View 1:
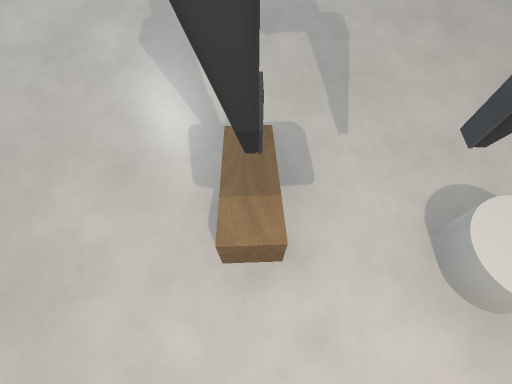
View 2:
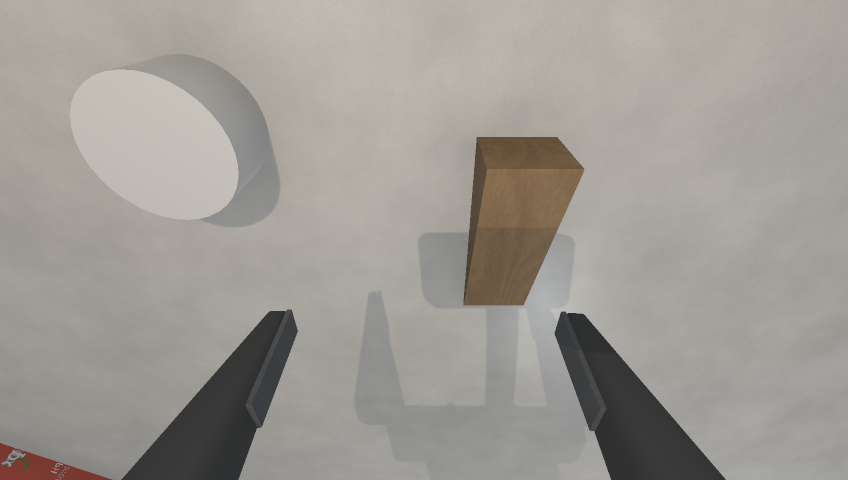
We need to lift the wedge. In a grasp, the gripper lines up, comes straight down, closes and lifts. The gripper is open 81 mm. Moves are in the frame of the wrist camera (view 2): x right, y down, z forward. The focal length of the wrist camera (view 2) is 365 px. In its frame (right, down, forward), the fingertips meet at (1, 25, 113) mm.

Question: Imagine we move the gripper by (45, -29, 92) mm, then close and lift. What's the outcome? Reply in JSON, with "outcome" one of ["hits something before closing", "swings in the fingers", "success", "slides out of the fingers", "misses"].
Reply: {"outcome": "success"}
